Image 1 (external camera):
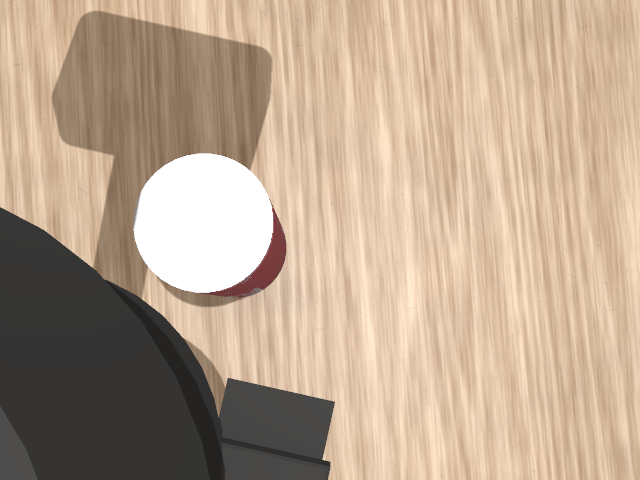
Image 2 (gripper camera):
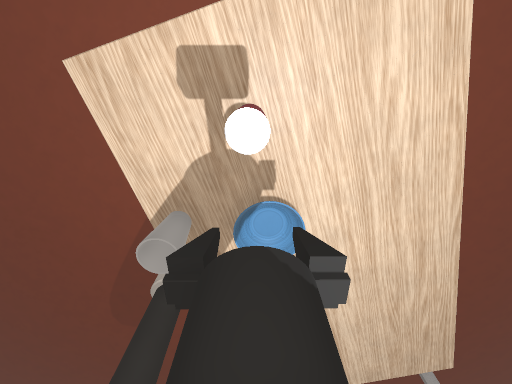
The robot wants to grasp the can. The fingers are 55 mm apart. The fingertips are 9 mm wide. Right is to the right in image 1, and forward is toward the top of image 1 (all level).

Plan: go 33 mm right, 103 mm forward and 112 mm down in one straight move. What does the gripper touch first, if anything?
Nothing
